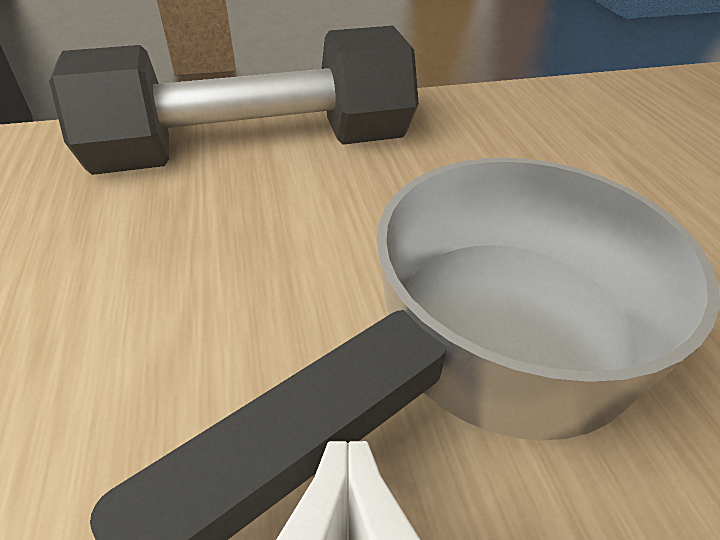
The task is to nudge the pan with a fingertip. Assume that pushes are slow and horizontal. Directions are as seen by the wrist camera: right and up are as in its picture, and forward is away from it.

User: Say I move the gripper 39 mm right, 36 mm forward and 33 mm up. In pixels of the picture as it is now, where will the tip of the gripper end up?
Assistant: (471, 334)

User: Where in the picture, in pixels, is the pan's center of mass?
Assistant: (507, 308)

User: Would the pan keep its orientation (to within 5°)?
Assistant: Yes

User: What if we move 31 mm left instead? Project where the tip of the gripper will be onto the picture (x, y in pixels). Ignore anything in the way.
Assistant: (226, 484)
